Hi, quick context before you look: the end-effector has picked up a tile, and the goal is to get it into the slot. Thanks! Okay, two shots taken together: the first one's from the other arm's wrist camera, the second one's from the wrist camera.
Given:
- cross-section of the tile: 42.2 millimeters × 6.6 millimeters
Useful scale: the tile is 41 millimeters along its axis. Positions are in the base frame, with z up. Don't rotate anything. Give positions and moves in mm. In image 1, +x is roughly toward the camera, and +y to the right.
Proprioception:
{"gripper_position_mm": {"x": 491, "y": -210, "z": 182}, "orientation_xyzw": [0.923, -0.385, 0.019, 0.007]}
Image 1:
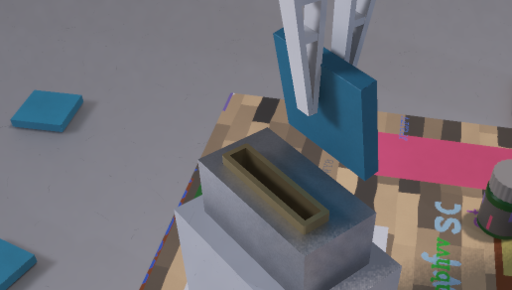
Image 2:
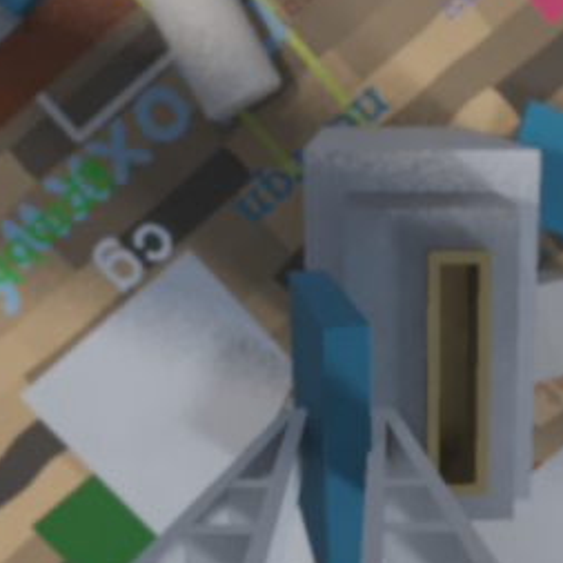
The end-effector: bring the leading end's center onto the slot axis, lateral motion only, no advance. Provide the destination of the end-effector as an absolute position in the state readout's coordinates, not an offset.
{"x": 510, "y": -229, "z": 182}
